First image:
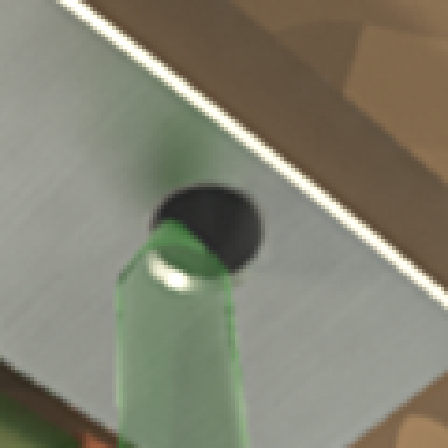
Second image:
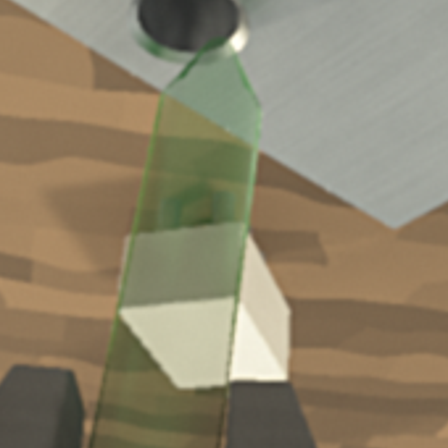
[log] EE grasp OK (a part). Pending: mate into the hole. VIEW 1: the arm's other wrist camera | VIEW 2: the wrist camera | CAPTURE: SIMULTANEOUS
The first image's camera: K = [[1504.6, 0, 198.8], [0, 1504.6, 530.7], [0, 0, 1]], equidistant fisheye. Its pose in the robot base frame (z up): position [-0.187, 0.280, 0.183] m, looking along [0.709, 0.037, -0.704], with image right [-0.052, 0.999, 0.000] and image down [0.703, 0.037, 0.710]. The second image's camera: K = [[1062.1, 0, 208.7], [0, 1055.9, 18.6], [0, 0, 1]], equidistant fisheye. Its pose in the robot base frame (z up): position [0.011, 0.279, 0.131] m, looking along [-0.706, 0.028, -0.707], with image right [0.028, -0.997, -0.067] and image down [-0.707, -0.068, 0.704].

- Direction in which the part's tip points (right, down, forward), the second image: [0.12, -0.68, 0.72]
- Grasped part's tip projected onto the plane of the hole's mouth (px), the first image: (170, 224)
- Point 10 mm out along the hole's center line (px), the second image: (181, 80)
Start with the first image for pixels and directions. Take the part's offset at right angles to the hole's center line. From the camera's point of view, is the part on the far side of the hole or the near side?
The near side
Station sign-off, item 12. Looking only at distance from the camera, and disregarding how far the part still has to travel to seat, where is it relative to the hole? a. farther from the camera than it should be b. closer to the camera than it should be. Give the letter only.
b
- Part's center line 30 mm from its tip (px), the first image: (180, 401)
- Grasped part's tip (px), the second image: (220, 45)
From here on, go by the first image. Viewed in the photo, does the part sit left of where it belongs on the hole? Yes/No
Yes
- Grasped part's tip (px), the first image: (169, 232)
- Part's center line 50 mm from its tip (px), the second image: (164, 391)
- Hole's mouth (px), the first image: (206, 238)
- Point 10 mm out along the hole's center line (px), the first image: (207, 287)
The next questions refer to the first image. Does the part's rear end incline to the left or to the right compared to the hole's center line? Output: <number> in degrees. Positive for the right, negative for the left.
3
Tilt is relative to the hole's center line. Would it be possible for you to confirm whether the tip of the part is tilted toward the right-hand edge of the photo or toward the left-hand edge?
It is tilted toward the left-hand edge.
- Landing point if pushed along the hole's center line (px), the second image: (221, 35)
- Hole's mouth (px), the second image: (187, 23)
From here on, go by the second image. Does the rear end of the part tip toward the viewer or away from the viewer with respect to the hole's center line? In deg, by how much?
Toward, 1°
